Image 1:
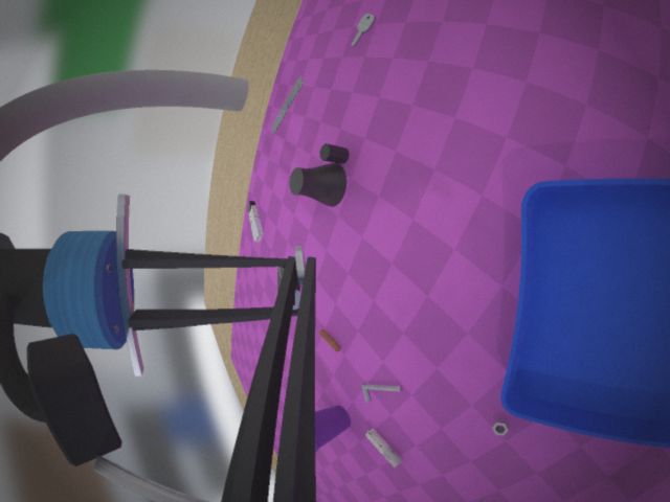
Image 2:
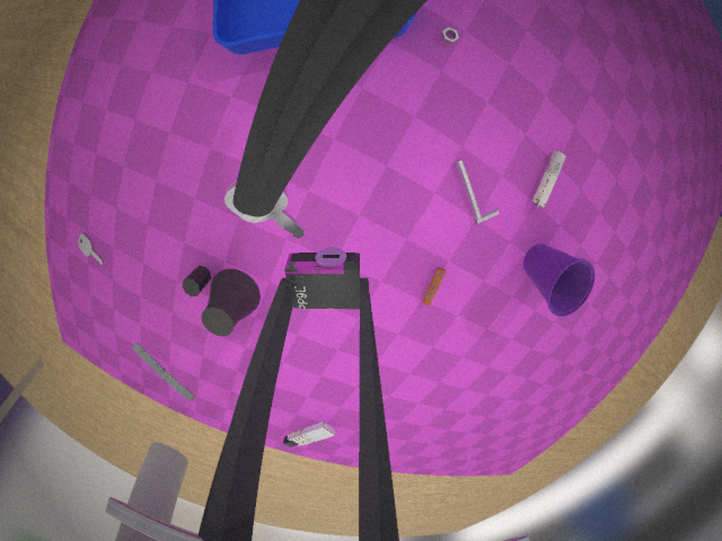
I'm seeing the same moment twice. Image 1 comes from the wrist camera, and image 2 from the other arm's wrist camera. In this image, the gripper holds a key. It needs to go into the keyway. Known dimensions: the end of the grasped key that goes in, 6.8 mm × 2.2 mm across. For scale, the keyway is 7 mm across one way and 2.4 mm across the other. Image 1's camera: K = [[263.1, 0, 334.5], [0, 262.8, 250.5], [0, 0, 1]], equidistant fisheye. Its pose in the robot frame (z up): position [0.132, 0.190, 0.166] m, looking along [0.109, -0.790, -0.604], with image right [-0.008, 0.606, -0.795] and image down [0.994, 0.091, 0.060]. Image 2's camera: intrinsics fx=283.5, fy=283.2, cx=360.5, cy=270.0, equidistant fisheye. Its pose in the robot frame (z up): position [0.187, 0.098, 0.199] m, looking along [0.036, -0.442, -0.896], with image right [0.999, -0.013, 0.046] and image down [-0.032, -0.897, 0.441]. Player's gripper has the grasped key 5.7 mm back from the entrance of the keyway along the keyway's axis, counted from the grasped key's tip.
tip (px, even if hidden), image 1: [307, 281]
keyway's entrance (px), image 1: [293, 299]
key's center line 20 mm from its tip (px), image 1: [303, 272]
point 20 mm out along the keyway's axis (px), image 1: [301, 310]
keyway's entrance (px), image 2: [330, 256]
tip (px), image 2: [301, 235]
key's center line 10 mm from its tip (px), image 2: [286, 223]
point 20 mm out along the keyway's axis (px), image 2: [327, 214]
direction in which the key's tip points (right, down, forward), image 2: [0.42, 0.39, 0.82]
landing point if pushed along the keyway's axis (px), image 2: [302, 246]
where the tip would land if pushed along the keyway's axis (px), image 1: [305, 279]

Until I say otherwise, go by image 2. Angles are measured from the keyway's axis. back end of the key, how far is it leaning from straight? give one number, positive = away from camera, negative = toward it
-17°

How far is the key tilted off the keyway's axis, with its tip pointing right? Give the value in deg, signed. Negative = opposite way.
29

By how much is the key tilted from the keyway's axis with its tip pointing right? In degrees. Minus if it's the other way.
29

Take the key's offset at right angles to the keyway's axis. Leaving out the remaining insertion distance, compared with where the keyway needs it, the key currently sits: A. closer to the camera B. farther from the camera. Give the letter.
B

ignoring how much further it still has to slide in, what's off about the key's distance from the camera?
it's too far

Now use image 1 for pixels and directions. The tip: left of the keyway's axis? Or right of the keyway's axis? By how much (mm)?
right, 7.8 mm
